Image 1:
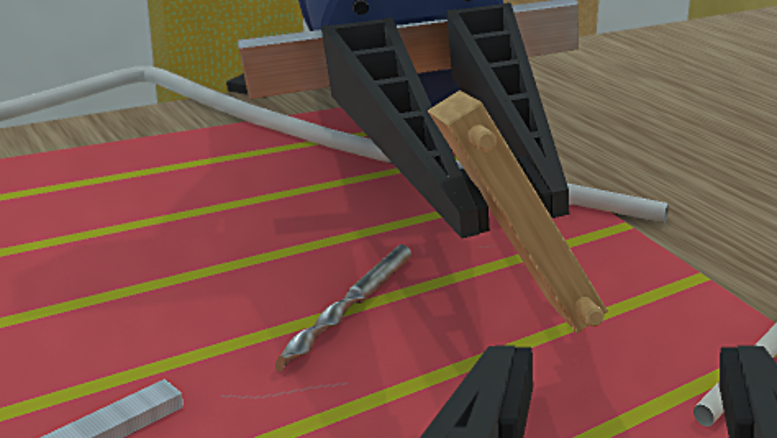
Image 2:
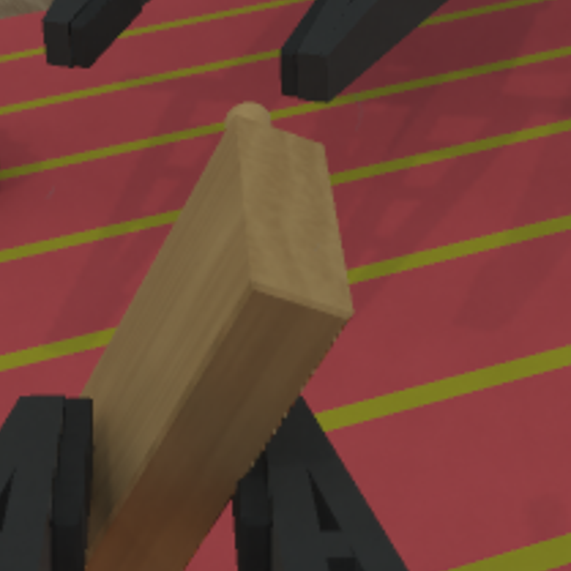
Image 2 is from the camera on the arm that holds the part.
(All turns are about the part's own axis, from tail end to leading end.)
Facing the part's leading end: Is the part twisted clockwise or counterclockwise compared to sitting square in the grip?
counterclockwise

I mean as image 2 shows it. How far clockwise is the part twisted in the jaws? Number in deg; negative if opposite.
23

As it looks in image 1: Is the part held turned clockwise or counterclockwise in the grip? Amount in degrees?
counterclockwise, 23°
